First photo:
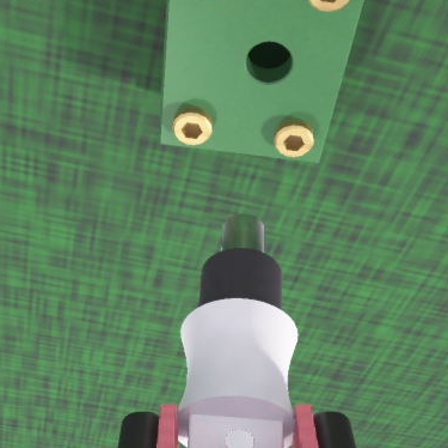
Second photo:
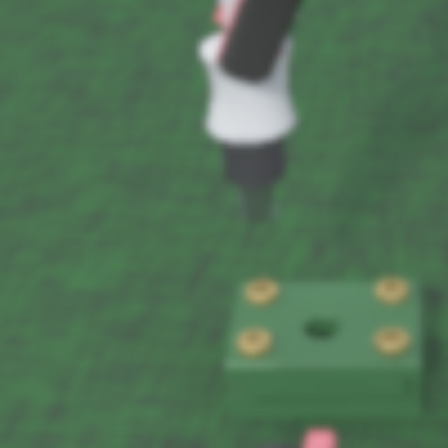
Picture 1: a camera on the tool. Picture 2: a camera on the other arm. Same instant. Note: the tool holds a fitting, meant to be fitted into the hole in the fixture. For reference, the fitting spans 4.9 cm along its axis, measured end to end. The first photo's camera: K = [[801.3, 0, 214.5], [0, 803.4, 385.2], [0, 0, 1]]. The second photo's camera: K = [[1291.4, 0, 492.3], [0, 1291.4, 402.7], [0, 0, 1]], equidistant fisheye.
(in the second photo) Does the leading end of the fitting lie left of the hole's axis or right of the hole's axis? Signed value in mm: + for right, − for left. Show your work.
Leading end at (258, 216), hole at (322, 327)
Gap along the axis ≈ 24.3 mm
Pushed straight in, it lands at (267, 322)
Its miss has a component of 54.6 px left
Scale that way ≈ 5.1 px/mm
Offset = 54.6 / 5.1 = 10.7 mm
Answer: -10.7
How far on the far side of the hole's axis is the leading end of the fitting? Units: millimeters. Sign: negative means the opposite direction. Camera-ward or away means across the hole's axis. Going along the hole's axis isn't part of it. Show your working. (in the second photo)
The second photo: leading end at (258, 216), hole at (322, 327)
The first photo: leading end at (243, 228), hole at (268, 63)
Let g be the gap along the axis, d the offset away from the second photo's camera, and s the offset to the right in the second photo
s ≈ -10.7 mm
In the second photo it looks 21.2 mm out along the axis: 0.81 g + 0.59 d + 0.02 s = 21.2
In the first photo it looks -3.2 mm across the axis (right is positive): -1.0 d + 0.04 s = -3.2
Solving: g = 24.4 mm, d = 2.8 mm
Answer: 2.8
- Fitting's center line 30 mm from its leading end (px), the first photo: (236, 399)
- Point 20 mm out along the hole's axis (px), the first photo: (266, 151)
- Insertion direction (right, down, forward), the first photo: [0.05, -0.83, 0.55]
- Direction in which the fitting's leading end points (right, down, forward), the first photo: [0.05, -0.83, 0.55]
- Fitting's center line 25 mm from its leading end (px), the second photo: (249, 95)
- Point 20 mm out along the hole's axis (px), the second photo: (317, 240)
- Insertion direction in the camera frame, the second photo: [-0.03, 0.77, 0.63]
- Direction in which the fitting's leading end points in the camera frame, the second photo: [-0.03, 0.77, 0.63]
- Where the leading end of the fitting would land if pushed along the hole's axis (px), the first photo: (248, 120)
